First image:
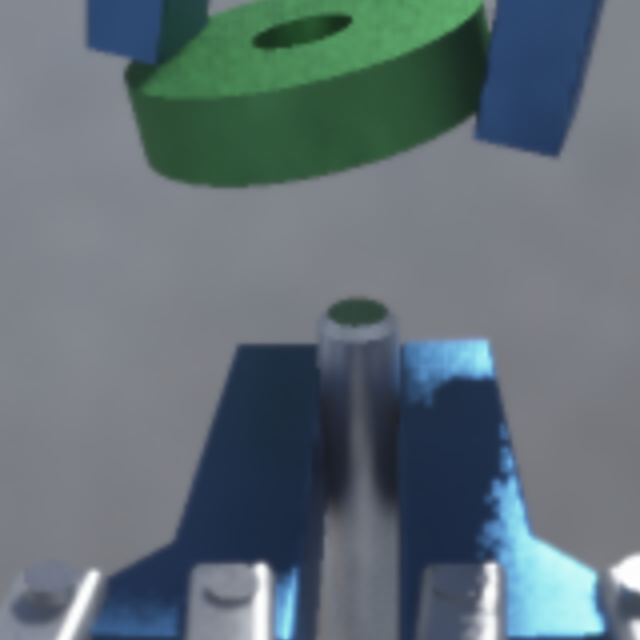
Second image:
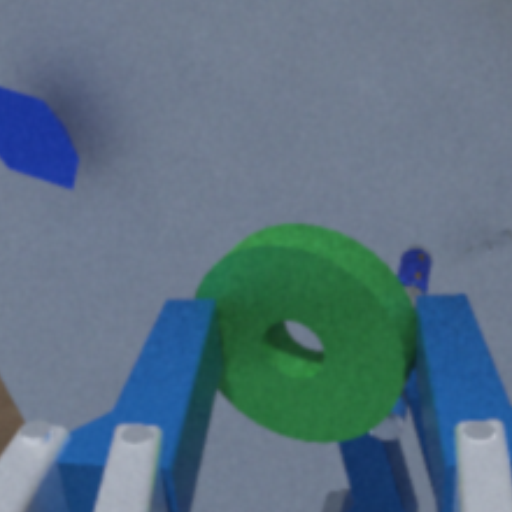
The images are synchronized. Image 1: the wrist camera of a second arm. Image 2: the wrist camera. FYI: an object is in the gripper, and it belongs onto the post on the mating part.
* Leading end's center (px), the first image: [321, 114]
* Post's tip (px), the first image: [357, 312]
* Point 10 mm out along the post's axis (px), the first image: [354, 222]
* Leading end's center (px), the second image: [313, 323]
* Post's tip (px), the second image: [385, 428]
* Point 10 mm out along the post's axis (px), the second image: [379, 456]
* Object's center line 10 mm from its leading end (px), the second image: [293, 348]
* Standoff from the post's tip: 8.6 mm
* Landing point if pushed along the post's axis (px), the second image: [321, 302]
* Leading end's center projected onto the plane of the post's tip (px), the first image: [323, 180]
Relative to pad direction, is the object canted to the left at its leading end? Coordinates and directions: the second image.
No
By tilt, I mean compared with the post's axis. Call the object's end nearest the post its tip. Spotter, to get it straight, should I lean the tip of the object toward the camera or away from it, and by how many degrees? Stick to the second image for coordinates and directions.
Away from the camera, 3°
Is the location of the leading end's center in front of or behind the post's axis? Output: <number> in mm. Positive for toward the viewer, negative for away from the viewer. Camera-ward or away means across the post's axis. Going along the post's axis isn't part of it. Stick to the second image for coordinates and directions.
+27.3
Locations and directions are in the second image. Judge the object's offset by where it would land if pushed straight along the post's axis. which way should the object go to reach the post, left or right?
right
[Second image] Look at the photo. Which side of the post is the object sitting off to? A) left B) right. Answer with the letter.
A
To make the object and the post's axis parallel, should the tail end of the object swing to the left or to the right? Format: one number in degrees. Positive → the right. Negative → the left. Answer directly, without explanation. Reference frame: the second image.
+11
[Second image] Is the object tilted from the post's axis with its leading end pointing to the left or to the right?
Right
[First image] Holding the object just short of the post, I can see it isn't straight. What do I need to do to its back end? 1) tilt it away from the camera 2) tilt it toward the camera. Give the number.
2
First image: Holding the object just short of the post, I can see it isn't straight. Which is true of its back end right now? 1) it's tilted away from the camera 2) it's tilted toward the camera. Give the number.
1
